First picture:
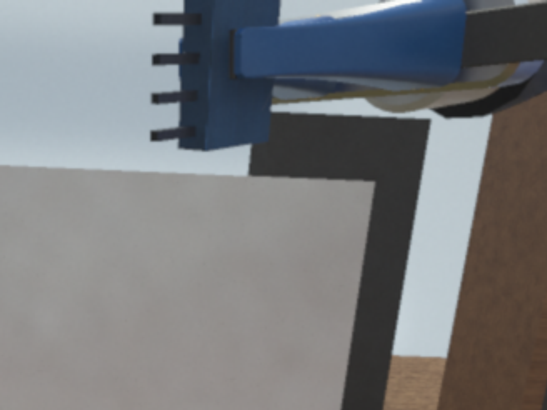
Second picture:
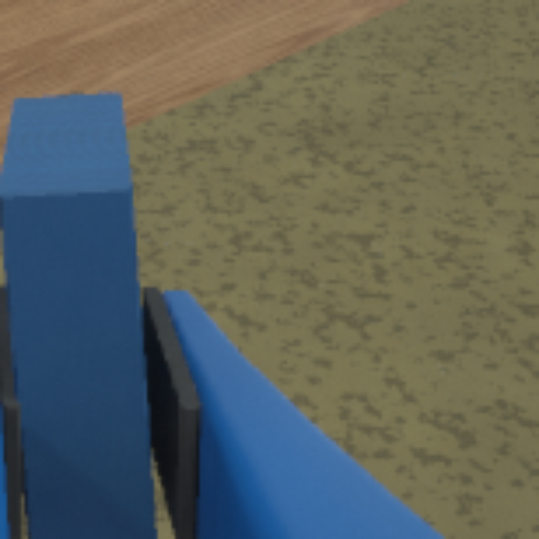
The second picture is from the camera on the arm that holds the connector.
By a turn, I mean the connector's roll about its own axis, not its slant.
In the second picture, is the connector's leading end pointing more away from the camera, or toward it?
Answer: away
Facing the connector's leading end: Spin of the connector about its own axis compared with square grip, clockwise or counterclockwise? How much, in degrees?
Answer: 5.1° clockwise
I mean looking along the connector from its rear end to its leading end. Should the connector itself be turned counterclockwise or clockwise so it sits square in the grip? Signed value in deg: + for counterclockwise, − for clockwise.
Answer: -5.1
